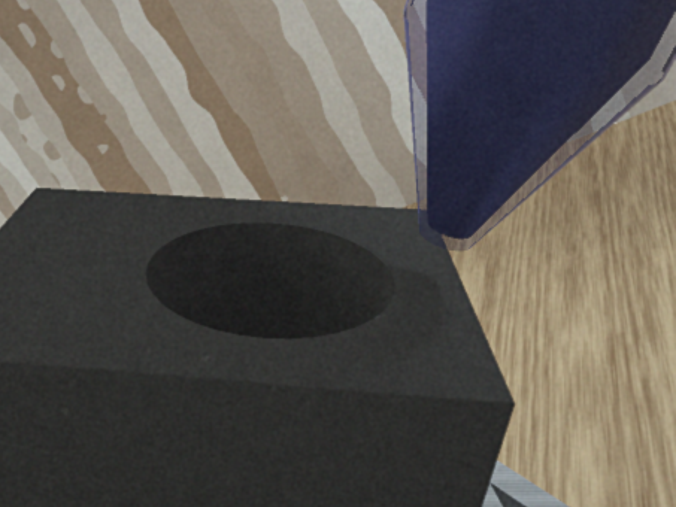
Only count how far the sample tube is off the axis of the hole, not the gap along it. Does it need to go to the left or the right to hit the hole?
left
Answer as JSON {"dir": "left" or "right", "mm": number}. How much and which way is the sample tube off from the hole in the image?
{"dir": "right", "mm": 12.2}
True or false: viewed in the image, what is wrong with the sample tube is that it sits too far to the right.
True
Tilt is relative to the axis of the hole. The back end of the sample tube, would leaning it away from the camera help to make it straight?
Yes
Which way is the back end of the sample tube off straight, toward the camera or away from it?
Toward the camera, by 3°.
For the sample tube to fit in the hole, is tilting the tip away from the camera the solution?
No
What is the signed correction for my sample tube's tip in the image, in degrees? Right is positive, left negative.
9°
